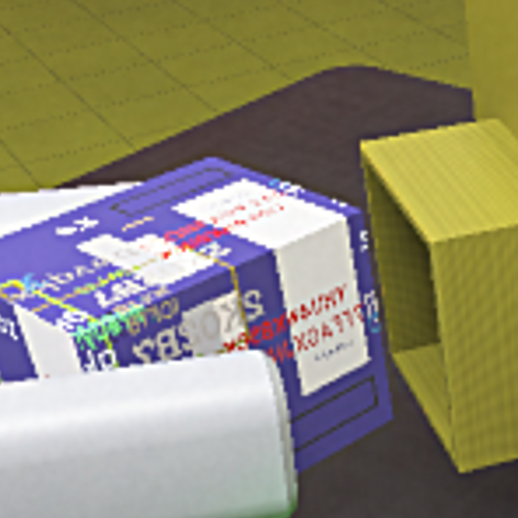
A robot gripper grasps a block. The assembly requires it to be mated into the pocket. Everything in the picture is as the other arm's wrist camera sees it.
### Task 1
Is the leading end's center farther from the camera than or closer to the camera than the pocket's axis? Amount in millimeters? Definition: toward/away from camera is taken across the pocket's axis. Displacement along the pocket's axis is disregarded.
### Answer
Can't tell exactly from this view: somewhere between 7.0 mm closer and 6.0 mm farther. I'd look again from closer, or from another side.
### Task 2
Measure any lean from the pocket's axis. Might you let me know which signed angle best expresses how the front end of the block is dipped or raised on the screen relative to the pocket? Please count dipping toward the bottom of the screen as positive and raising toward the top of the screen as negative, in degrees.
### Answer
-11°
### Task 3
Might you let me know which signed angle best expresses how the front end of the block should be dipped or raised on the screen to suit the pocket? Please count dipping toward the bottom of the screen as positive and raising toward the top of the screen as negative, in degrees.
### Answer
+11°
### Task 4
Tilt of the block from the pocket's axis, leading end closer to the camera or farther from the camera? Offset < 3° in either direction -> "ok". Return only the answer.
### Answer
Farther
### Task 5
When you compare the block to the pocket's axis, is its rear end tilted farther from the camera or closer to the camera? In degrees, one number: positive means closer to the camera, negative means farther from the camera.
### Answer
25
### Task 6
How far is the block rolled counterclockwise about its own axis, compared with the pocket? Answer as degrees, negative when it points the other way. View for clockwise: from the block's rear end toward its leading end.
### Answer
1
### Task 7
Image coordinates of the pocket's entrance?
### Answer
(408, 307)
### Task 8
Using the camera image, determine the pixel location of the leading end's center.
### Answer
(303, 289)
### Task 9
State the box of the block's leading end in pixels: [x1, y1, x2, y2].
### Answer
[211, 156, 393, 418]
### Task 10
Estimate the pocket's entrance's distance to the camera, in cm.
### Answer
22.1 cm
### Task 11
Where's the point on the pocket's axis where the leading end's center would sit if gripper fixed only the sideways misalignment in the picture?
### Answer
(311, 328)
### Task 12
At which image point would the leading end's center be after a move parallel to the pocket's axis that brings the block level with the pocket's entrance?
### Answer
(403, 268)
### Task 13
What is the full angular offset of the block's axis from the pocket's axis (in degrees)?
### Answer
28°
